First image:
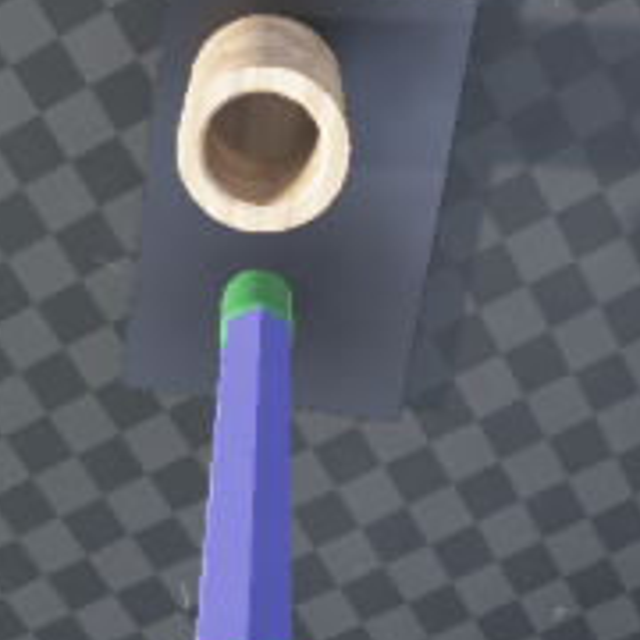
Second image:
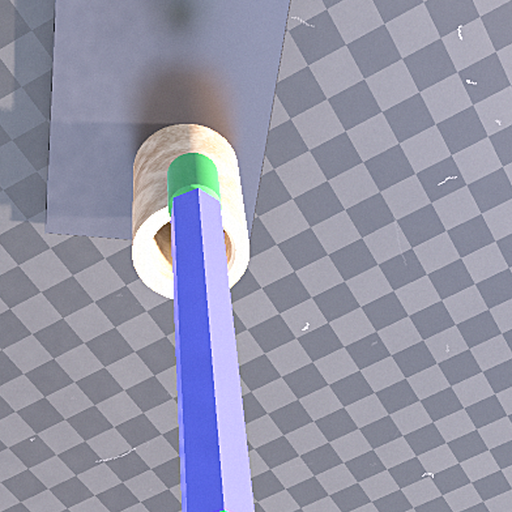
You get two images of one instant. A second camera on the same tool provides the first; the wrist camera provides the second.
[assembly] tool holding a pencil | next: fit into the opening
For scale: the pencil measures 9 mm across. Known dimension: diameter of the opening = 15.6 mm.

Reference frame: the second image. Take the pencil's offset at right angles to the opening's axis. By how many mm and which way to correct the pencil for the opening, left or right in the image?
1 mm left

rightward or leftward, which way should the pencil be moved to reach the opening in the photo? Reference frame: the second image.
leftward

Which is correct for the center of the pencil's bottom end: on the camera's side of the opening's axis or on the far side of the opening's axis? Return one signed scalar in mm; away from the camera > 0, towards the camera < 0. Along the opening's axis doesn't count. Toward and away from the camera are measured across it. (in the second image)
-19

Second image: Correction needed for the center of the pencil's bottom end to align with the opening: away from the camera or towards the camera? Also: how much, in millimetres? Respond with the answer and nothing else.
19 mm away
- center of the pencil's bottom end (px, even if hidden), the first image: (257,299)
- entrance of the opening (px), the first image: (263,150)
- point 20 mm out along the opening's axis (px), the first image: (260,200)
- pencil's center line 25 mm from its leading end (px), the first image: (254,380)
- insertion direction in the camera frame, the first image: [0.02, -0.41, 0.91]
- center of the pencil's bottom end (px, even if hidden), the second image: (192,172)
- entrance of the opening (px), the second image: (191,253)
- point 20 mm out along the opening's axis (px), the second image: (195,315)
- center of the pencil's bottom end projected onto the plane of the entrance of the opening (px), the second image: (191,163)
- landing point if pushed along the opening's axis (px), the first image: (258,288)

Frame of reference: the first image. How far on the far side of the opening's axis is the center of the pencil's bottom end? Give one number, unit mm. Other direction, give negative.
19
